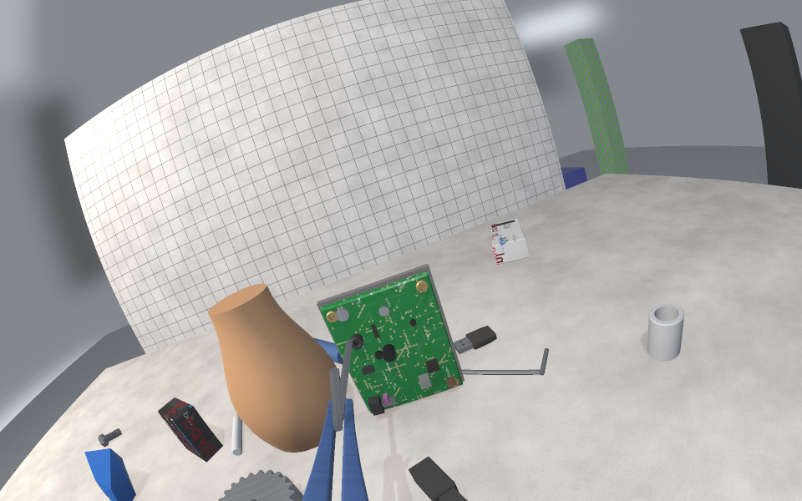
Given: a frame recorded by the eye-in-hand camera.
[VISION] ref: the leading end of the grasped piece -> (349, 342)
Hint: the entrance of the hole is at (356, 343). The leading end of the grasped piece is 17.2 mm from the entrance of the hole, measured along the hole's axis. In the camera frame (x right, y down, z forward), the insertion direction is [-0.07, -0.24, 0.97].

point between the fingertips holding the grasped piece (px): (341, 403)
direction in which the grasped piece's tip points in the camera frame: [-0.06, -0.19, 0.98]
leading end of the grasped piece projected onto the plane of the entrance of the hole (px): (350, 326)
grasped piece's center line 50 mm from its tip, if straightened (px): (343, 405)

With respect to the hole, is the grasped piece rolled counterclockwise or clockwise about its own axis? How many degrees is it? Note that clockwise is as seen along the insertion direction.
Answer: Can't tell exactly from this view: somewhere between 30.0° clockwise and 16.0° counterclockwise. A closer look or another angle would help.

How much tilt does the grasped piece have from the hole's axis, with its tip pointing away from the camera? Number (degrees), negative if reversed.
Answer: 2.9

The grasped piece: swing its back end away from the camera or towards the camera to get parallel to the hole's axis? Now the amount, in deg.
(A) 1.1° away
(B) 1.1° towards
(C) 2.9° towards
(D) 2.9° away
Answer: D

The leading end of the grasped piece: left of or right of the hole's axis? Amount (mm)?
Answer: left, 3.9 mm

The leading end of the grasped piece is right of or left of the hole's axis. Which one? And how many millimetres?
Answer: left, 3.9 mm

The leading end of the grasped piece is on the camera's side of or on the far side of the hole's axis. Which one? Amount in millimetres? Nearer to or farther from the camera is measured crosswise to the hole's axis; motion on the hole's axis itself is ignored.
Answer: camera's side, 10.6 mm
